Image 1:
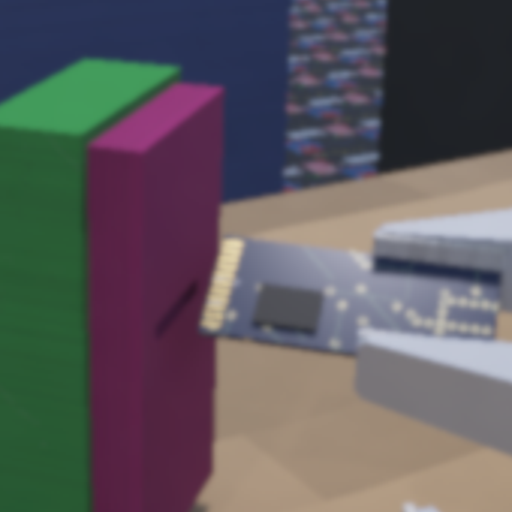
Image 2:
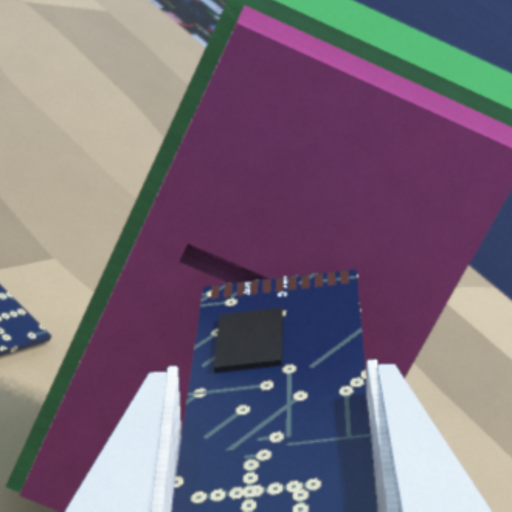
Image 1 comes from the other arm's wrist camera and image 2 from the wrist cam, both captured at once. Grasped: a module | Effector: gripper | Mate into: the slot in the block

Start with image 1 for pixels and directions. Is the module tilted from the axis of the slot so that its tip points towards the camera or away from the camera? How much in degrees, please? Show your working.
If it were straight, the module would be seen about 75° from end-on
It's seen about 79° from end-on
Its tail end leans 79 - 75 = 4° away from the camera, so its tip points towards the camera
Answer: Towards, 4°
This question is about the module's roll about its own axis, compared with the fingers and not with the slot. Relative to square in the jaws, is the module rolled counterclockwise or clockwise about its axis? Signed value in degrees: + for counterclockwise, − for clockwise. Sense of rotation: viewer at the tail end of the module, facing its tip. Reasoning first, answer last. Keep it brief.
Across its tip, its midline runs from [198, 332] to [224, 237]
Square in the fingers, that would run from [198, 328] to [225, 241]
So it's rolled about 7° counterclockwise
Answer: 7
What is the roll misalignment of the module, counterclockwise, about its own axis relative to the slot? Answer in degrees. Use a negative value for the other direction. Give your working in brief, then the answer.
Across its tip, its midline runs from [198, 332] to [224, 237]
Matched to the slot, that would run from [198, 307] to [224, 262]
So it's rolled about 32° counterclockwise
Answer: 32
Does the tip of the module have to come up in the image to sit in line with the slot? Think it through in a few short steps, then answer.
Tip at [212, 283], slot at [177, 308]
Gap along the axis ≈ 6.6 mm
Pushed straight in, it lands at [180, 279]
Its miss has a component of 29.7 px up in the image
Scale that way ≈ 4.96 px/mm
Offset = 29.7 / 4.96 = 6.0 mm
Answer: No
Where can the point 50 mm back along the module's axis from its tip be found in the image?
[461, 317]
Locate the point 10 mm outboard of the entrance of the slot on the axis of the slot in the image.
[224, 315]
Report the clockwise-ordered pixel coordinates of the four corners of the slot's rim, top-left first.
[197, 277], [196, 293], [155, 343], [155, 325]
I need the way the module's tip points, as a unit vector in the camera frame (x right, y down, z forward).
[-0.97, -0.12, 0.20]
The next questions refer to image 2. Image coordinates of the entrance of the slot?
[257, 284]
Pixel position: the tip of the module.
[280, 281]
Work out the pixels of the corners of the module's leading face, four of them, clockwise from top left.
[203, 285], [356, 268], [357, 276], [204, 294]
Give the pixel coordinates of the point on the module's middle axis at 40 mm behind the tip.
[275, 458]
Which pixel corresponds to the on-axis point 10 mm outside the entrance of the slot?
[251, 316]
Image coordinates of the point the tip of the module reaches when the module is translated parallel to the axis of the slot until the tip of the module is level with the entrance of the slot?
[283, 261]
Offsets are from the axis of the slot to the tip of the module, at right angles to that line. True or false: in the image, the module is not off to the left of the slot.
True
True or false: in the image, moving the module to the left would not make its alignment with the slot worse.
True
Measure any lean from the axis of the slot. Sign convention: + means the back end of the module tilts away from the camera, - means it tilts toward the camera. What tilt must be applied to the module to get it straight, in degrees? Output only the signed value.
-3
